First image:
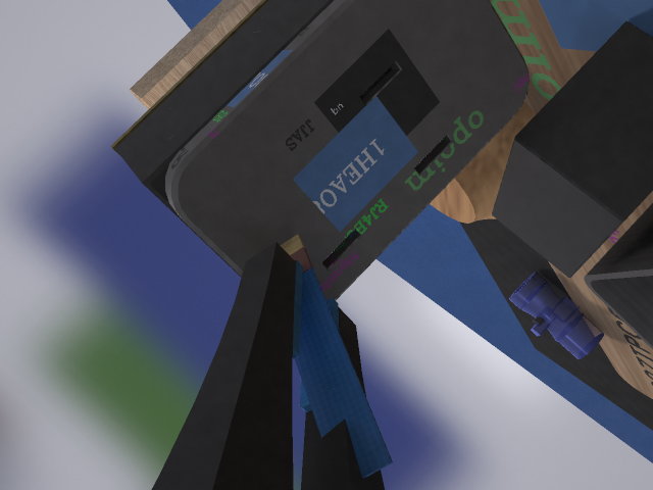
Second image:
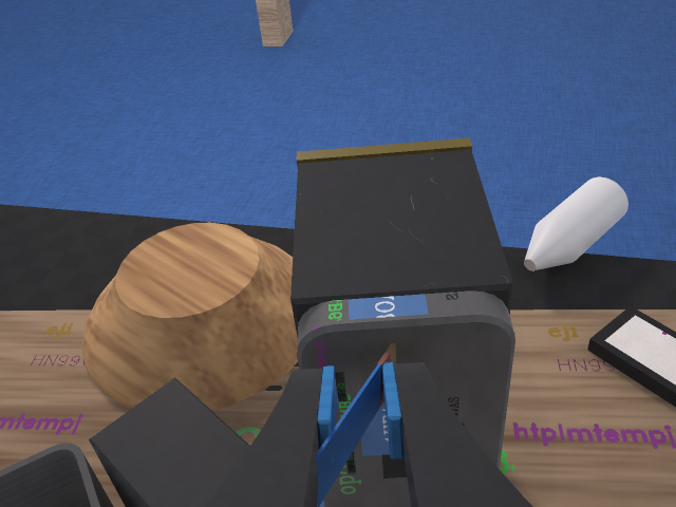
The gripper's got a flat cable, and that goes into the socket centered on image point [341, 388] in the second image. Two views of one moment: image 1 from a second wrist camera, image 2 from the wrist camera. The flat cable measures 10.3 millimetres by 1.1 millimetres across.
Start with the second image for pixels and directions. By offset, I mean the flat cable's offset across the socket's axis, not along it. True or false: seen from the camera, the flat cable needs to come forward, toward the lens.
False
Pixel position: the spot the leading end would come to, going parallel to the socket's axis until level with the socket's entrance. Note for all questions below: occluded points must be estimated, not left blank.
(392, 356)
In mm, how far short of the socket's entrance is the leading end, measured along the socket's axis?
2 mm
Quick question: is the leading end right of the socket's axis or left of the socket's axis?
right
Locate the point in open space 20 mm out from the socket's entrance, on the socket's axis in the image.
(342, 461)
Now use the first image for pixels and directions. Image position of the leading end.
(279, 247)
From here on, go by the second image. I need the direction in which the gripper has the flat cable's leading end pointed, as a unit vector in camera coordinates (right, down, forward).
[0.38, -0.32, 0.87]
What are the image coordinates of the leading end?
(393, 363)
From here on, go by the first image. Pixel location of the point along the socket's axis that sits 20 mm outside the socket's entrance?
(381, 274)
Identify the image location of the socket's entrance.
(342, 248)
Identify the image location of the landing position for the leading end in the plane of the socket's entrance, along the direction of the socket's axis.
(276, 244)
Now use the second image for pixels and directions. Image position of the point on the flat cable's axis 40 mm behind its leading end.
(324, 469)
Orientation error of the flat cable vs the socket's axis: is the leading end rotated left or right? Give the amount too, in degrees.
right, 21°
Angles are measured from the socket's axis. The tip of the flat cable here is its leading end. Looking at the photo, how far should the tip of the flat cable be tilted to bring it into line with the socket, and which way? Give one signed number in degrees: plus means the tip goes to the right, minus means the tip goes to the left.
-21°
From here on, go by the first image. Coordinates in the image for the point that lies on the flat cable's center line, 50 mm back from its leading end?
(357, 452)
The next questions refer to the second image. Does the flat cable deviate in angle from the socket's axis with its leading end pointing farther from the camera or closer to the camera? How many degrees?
farther, 21°
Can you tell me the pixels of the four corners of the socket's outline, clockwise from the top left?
(334, 373), (343, 372), (347, 402), (338, 403)
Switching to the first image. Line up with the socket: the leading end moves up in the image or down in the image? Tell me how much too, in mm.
down, 3 mm
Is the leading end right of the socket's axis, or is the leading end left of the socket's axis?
left
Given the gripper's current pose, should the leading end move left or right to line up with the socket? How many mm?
right, 16 mm
